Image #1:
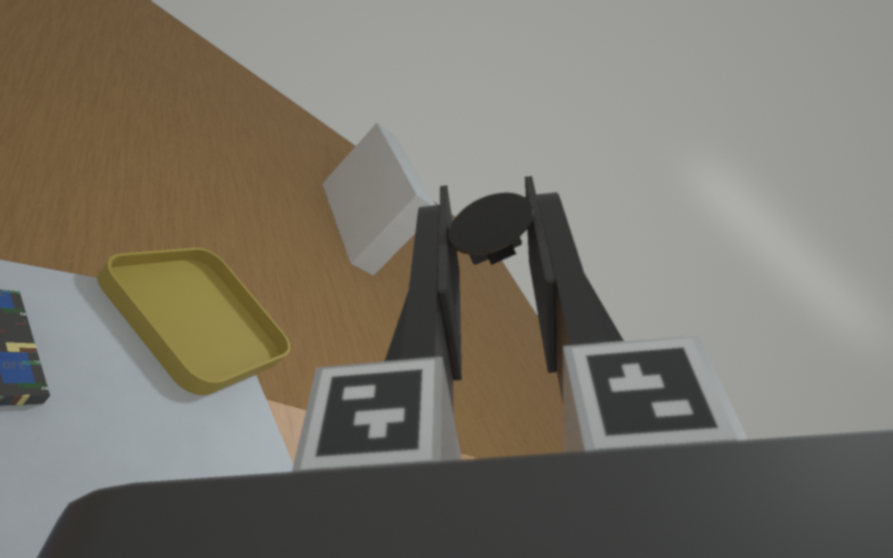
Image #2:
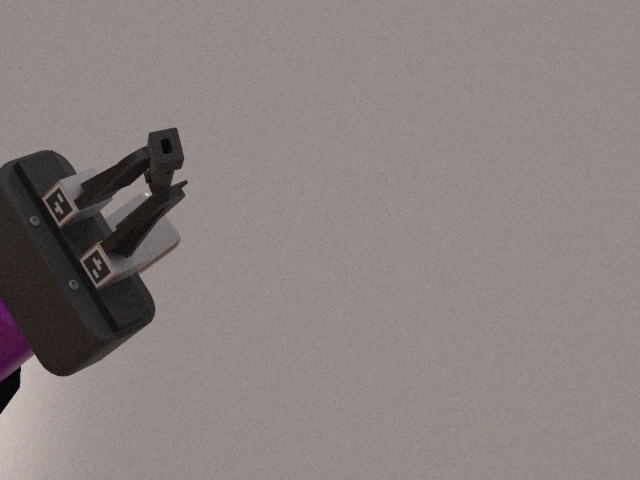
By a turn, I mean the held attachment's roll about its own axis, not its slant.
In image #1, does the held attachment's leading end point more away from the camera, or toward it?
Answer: Away
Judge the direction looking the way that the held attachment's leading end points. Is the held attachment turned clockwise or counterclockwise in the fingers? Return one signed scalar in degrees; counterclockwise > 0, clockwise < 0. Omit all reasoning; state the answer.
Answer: +18.0
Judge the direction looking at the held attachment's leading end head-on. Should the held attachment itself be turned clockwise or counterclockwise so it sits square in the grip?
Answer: Counterclockwise
